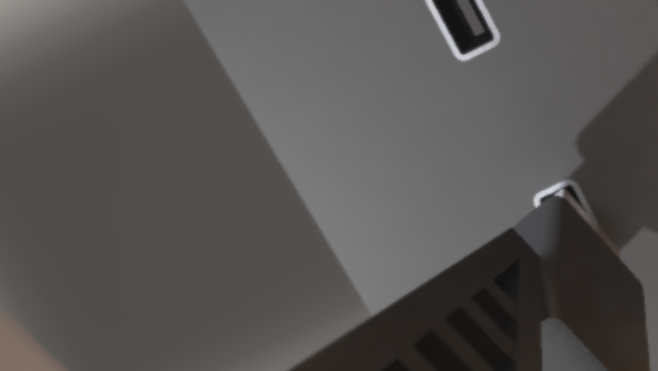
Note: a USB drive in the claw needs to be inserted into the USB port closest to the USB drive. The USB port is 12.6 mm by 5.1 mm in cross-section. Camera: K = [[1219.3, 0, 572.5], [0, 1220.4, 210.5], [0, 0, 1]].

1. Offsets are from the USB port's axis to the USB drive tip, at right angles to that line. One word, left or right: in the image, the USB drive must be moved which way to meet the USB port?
left

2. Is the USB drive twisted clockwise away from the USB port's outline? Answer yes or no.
No

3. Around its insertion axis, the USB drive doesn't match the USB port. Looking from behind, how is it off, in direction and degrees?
Counter-clockwise by 14°
